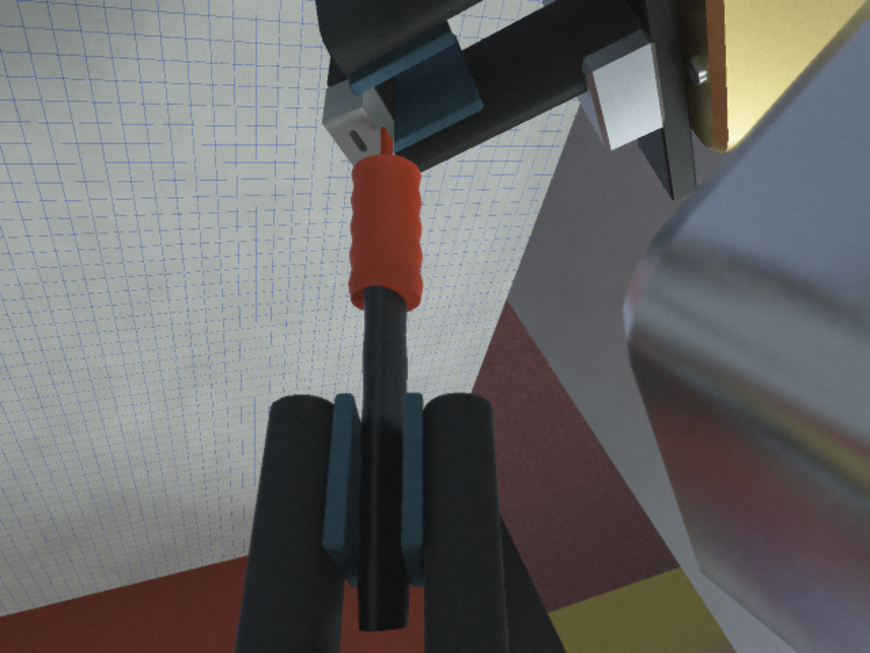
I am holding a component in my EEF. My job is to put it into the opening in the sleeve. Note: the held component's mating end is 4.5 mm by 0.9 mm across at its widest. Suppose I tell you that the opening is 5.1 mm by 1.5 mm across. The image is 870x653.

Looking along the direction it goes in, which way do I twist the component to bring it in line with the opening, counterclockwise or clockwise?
Twist it 7° counterclockwise.

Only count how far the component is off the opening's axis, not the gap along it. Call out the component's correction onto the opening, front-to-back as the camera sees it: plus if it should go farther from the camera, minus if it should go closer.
+3 mm

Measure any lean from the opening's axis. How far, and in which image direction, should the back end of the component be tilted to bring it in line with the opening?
2° to the left

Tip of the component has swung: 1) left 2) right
1

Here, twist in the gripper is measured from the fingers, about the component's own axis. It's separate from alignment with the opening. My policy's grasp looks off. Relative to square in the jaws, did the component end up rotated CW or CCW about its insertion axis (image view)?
CCW

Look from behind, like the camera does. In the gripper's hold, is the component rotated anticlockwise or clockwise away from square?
It's rotated anticlockwise by 16 degrees.

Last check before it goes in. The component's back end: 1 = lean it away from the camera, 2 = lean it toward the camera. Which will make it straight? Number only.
2

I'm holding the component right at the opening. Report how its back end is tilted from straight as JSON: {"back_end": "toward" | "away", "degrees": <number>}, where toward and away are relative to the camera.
{"back_end": "away", "degrees": 10}

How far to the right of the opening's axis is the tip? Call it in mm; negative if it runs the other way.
+5
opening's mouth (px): [358, 141]
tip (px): [386, 134]
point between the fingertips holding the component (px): [385, 429]
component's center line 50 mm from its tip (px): [385, 414]
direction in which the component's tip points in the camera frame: [-0.02, -0.93, 0.36]

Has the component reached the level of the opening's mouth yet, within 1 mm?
yes
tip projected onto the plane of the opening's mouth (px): [386, 132]
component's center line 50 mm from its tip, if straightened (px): [375, 390]
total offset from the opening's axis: 6 mm
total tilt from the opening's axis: 11°
